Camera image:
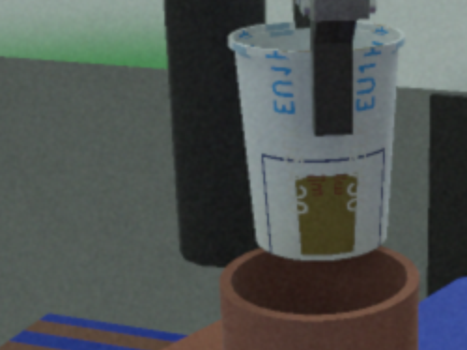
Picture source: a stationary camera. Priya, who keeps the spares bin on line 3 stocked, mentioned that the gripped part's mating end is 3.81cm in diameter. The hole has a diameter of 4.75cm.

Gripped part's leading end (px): x=321, y=234
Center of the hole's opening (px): x=319, y=275
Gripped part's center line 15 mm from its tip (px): x=320, y=186
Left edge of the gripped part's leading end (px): x=256, y=236
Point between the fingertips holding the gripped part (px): x=321, y=107
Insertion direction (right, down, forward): [-0.01, 0.95, 0.31]
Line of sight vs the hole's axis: 66°
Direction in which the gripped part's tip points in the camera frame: [0.00, 0.95, 0.31]
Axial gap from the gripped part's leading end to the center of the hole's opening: 1.6 mm
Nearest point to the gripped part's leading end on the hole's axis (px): x=319, y=270
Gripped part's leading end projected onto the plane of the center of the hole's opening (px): x=321, y=239
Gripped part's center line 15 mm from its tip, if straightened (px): x=320, y=186

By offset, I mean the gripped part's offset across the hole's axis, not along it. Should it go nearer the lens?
Yes

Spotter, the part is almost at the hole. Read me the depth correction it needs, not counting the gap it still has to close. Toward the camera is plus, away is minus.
+25.8 mm
